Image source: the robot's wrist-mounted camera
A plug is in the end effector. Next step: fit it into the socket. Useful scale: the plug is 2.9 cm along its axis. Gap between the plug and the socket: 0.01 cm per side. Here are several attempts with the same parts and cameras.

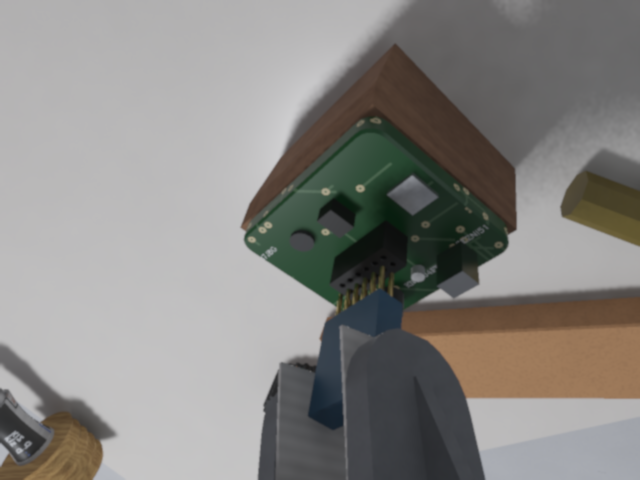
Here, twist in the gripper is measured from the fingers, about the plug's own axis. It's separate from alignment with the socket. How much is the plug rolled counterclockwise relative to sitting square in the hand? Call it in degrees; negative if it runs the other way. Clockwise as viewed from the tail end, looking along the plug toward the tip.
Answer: 0.0
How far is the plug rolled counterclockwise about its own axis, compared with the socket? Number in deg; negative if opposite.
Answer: 0.0
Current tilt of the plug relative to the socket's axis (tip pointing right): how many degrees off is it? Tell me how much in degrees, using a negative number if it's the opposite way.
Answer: 0.0
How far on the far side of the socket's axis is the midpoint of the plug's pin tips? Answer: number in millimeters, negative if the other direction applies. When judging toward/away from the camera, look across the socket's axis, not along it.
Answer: 0.0
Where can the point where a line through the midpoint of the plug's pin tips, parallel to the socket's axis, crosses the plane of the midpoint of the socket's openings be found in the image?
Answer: [366, 275]

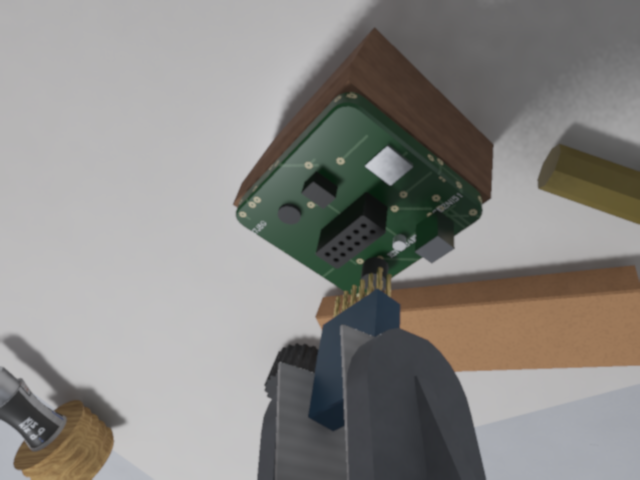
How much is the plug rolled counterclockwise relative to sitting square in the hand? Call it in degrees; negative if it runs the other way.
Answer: 0.0
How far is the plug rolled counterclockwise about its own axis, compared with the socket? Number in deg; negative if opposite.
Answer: -1.6
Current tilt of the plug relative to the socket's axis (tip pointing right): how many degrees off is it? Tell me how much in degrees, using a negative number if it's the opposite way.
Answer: -1.1
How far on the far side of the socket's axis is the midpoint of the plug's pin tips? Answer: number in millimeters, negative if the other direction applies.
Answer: 0.1
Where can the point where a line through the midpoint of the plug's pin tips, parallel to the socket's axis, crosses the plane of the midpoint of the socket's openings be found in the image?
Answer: [368, 246]

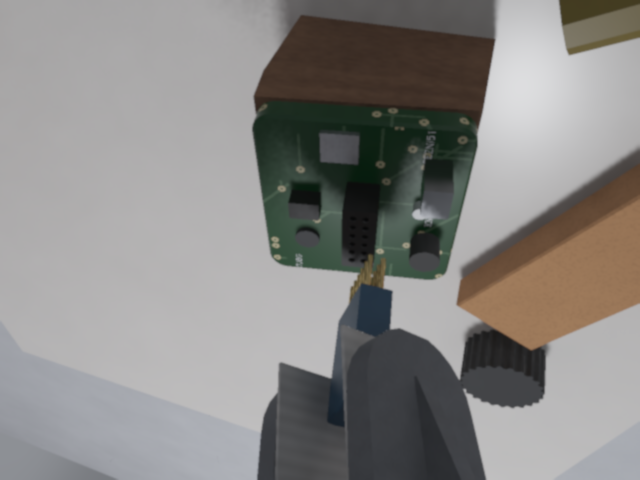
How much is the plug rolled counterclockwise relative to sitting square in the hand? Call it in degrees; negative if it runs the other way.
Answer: 25.5
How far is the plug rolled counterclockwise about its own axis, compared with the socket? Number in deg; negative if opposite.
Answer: -15.2
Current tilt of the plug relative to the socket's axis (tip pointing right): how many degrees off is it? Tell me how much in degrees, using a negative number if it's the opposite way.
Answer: -0.5
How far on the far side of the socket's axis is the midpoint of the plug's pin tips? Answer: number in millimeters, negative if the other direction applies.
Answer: 3.4
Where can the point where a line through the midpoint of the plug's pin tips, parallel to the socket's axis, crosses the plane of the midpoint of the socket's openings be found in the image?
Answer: [369, 253]

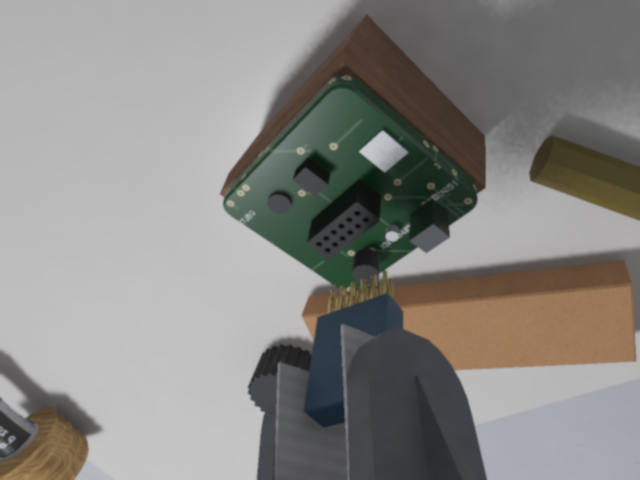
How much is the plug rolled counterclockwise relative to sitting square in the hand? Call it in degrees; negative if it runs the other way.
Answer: -16.0
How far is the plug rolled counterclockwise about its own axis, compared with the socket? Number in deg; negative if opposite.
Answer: -15.9
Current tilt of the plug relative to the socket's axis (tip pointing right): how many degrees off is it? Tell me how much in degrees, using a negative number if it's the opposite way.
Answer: -0.8
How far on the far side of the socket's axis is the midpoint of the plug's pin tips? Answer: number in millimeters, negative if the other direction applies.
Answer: 4.3
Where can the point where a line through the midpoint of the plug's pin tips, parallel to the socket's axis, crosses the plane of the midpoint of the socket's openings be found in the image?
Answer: [364, 249]

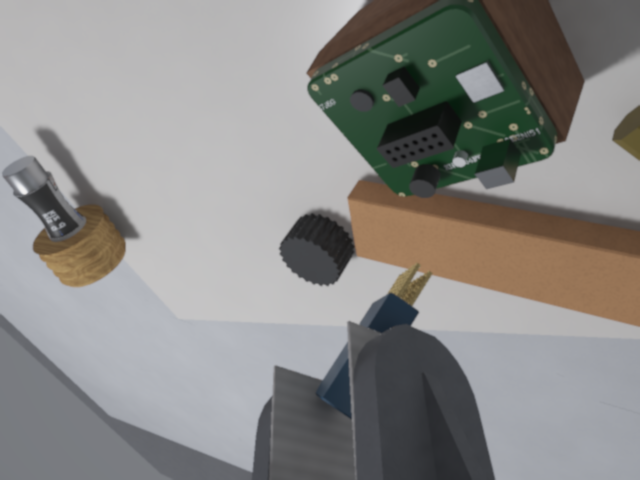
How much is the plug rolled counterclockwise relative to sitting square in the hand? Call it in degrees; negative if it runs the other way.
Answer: 20.2
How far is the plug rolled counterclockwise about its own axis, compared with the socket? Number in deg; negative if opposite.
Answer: 33.0
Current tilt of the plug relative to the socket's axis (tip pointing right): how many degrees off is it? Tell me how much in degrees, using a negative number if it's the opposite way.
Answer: 12.7
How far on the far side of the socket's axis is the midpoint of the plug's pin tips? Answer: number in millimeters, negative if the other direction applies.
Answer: -1.3
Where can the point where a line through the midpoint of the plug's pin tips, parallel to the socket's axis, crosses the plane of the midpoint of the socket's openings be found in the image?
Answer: [453, 156]

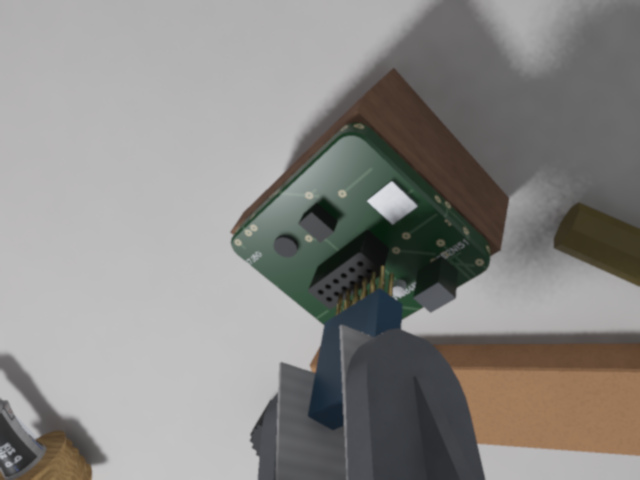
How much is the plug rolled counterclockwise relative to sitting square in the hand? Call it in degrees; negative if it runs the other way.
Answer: 0.0
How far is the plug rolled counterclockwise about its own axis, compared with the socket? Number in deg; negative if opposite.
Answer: 0.0
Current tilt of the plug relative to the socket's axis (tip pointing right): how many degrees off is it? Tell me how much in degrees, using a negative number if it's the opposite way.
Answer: -6.6
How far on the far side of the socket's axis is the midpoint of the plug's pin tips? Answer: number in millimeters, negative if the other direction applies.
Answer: -1.6
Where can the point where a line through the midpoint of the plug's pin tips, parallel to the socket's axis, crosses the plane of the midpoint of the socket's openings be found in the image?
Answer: [366, 283]
